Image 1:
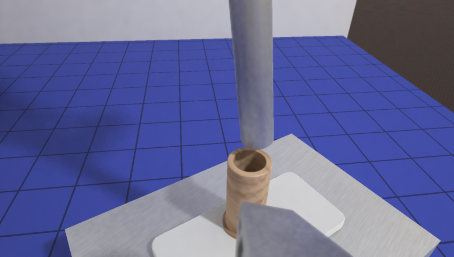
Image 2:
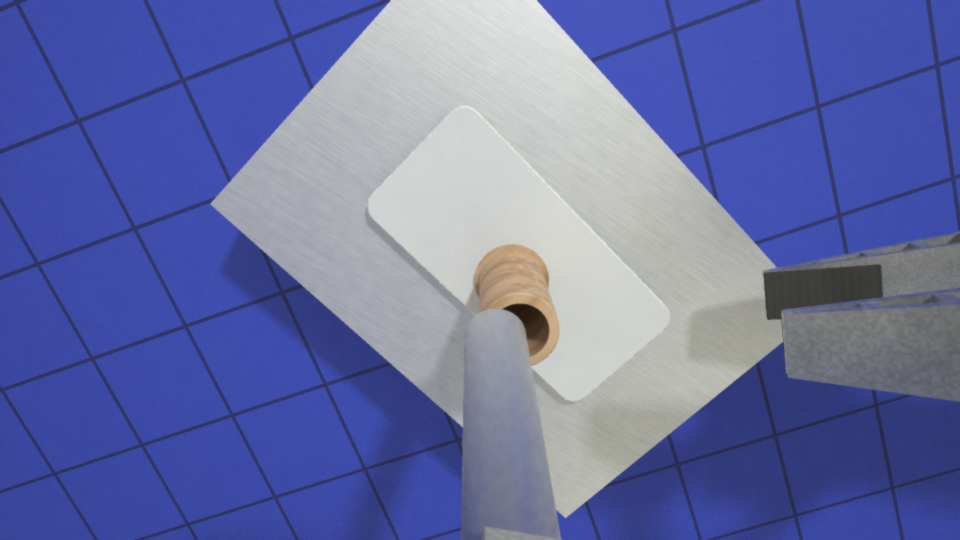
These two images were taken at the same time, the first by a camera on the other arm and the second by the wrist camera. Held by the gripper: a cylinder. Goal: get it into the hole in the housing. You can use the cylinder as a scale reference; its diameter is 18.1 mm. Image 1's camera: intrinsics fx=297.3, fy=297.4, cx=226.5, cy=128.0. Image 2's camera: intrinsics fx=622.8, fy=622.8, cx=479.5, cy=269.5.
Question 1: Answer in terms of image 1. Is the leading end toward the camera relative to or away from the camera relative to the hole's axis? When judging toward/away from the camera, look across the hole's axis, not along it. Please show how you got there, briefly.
Image 1: leading end at (257, 140), hole at (249, 160)
Image 2: leading end at (494, 334), hole at (519, 331)
Let g be the gap along the axis, d the offset away from image 1's camera, and s the offset to the right in image 1
s ≈ 3.0 mm
In image 1 it looks 11.3 mm out along the axis: 0.75 g + 0.66 d - 0.01 s = 11.3
In image 2 it looks -7.3 mm across the axis (right is positive): -1.0 d + 0.09 s = -7.3
Solving: g = 8.4 mm, d = 7.6 mm
So: Away
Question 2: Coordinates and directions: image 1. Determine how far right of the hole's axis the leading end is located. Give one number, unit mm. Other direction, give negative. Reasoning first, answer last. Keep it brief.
Leading end at (257, 140), hole at (249, 160)
Gap along the axis ≈ 8.4 mm
Pushed straight in, it lands at (256, 152)
Its miss has a component of 5.4 px right
Scale that way ≈ 1.78 px/mm
Offset = 5.4 / 1.78 = 3.0 mm
So: 3.0
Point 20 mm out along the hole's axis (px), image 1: (252, 131)
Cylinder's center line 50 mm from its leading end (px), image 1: (253, 54)
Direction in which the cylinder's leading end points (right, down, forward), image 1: [0.10, 0.82, 0.57]
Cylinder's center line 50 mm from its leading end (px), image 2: (503, 445)
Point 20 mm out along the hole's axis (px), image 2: (523, 358)
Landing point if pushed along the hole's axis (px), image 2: (494, 323)
